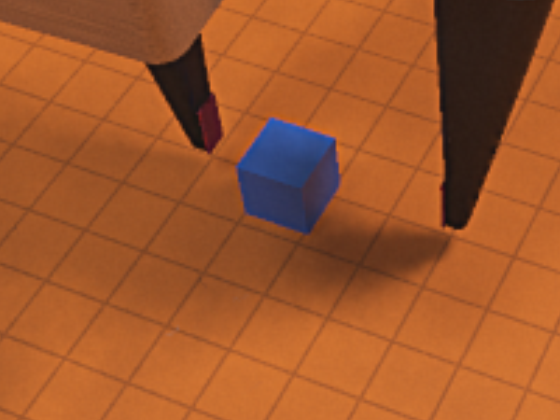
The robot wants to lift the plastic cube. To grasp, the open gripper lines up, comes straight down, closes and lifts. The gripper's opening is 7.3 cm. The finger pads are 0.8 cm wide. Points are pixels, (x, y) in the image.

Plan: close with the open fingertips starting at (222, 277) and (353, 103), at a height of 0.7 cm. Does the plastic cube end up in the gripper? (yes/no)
yes
